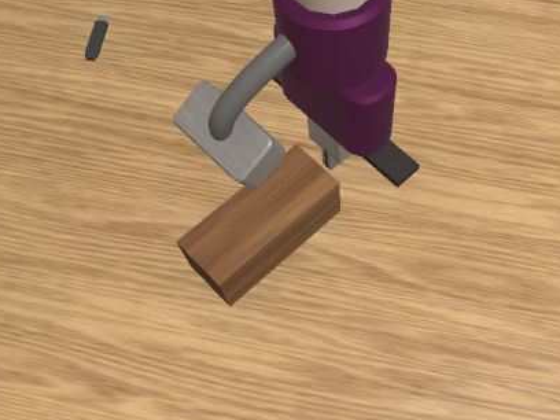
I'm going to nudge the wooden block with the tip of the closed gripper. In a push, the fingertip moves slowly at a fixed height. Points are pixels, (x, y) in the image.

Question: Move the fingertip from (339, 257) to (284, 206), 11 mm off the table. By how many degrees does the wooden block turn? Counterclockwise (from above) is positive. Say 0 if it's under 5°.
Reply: 35
